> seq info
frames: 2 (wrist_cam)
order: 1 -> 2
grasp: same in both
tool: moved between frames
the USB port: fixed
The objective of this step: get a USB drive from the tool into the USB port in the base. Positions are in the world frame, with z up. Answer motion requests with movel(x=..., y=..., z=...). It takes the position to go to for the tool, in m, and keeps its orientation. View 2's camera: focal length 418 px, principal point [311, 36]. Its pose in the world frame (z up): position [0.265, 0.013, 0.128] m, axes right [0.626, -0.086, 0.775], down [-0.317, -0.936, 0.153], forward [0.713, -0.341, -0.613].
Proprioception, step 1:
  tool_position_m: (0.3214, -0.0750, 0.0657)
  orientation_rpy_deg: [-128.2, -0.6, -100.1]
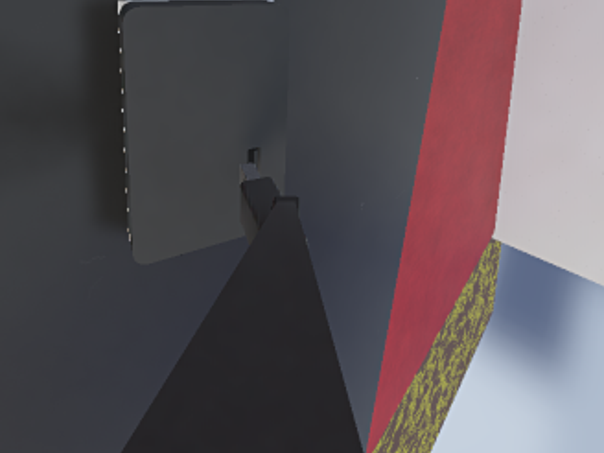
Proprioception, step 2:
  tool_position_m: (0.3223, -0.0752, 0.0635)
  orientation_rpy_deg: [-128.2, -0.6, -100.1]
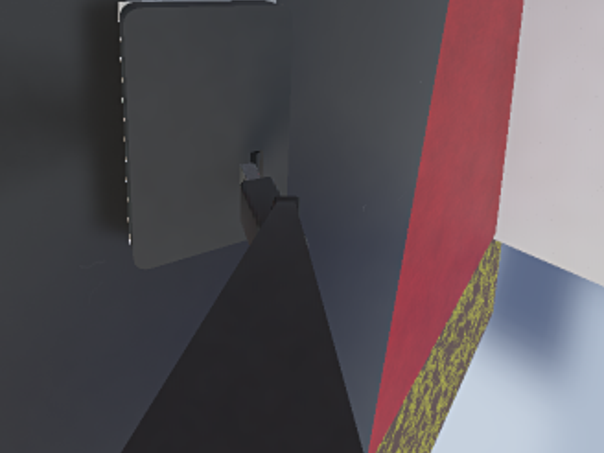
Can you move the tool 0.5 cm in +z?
movel(x=0.3223, y=-0.0752, z=0.0685)
